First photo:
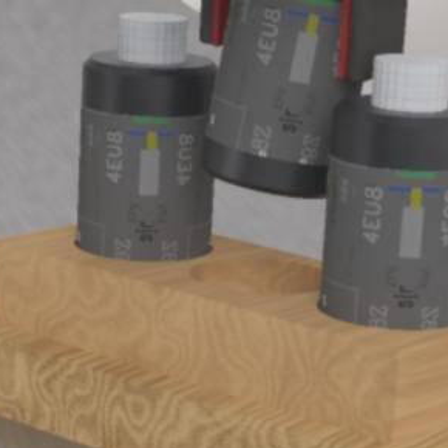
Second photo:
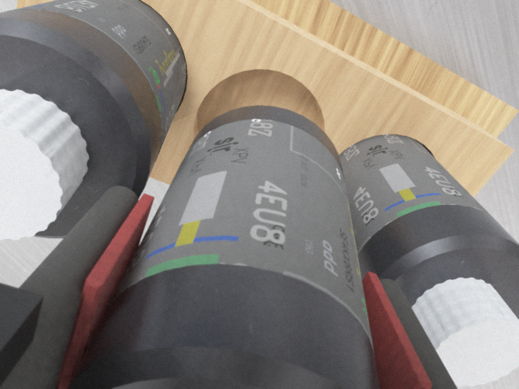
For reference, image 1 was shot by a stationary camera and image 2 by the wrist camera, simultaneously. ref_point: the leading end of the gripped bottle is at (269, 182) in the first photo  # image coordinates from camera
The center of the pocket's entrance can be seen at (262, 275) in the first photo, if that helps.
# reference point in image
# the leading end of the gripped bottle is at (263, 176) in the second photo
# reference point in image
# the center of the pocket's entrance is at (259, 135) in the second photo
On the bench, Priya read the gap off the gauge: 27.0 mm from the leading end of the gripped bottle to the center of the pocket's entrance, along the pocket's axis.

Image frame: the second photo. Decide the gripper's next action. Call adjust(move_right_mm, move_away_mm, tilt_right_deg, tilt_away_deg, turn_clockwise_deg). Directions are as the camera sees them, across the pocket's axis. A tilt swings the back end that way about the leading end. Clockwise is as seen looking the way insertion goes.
adjust(0.3, -0.3, 8, -2, 0)
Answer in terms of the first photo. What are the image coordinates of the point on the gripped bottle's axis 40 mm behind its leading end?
(297, 41)
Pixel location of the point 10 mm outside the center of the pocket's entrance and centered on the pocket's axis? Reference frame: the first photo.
(264, 241)
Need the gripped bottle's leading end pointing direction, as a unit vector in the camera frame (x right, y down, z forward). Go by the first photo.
[-0.18, 0.94, 0.28]
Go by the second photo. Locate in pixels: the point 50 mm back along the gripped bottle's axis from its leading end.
(238, 340)
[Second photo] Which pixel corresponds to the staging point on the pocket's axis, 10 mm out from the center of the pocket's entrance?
(261, 148)
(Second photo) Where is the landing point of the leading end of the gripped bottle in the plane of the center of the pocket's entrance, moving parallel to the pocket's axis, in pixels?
(258, 136)
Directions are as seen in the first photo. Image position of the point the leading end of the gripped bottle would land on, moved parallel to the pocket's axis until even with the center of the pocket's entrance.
(263, 275)
